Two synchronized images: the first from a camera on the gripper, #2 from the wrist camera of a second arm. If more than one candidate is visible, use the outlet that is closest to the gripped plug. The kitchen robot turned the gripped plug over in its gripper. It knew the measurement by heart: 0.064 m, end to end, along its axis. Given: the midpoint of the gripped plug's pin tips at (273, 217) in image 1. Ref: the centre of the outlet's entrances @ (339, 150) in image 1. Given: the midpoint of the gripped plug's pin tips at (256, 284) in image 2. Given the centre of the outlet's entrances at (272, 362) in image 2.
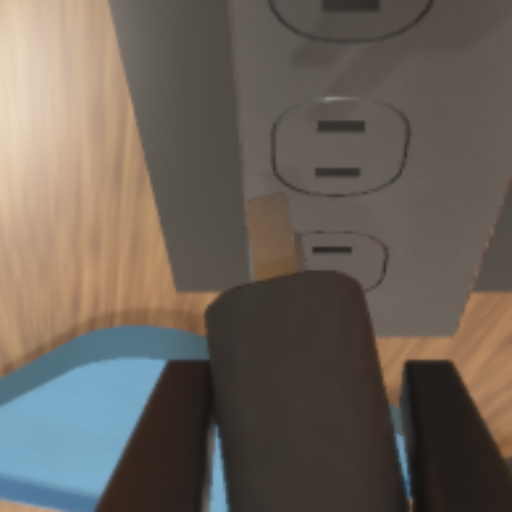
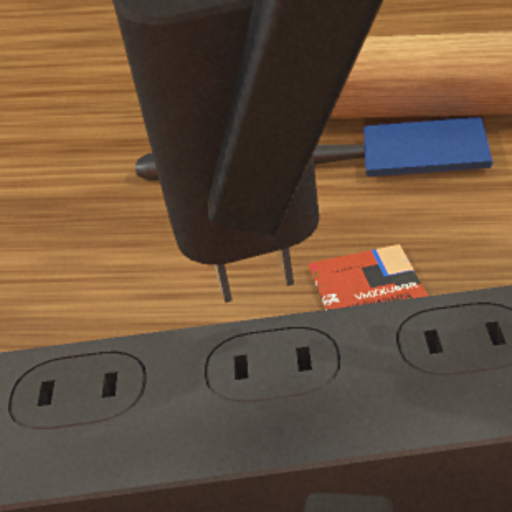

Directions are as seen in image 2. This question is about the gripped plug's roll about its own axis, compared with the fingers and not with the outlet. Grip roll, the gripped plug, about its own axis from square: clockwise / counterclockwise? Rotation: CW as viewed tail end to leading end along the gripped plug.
counterclockwise
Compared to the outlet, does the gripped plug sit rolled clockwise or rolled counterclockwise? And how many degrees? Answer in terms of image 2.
11° counterclockwise
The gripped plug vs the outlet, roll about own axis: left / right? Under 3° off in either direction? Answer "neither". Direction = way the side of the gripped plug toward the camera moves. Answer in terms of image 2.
right
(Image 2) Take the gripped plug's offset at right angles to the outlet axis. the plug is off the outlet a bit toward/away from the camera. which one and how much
away, 10.6 mm
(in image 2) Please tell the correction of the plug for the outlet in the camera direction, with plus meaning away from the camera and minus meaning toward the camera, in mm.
-10.6 mm
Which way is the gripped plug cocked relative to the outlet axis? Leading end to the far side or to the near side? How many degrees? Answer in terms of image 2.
9° to the far side
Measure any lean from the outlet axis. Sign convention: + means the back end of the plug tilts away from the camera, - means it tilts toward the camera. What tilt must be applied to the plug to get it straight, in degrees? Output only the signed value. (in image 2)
+9
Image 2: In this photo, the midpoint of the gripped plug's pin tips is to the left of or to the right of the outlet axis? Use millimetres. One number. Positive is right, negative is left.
-0.6
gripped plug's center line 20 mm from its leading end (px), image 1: (292, 333)
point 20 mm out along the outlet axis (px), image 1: (342, 259)
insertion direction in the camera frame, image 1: [0.00, -0.88, 0.47]
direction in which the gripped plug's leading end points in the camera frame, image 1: [-0.15, -0.87, 0.46]
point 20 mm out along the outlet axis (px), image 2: (258, 281)
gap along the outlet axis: 12.0 mm
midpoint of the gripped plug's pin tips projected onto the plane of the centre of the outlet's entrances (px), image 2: (264, 331)
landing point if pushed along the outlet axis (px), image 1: (274, 154)
